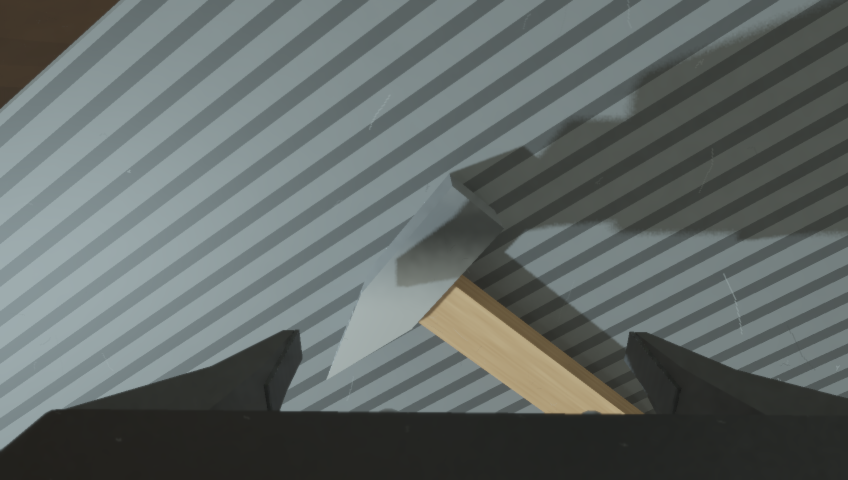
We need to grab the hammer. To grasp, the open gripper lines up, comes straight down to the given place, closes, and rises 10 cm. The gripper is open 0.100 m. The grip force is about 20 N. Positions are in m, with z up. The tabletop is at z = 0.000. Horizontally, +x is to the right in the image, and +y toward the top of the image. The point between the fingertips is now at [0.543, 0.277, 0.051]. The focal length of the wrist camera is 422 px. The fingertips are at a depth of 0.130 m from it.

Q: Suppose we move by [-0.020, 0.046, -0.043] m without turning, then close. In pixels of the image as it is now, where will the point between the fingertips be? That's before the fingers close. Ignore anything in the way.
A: [402, 171]

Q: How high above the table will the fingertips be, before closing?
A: 0.008 m

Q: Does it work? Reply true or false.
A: false
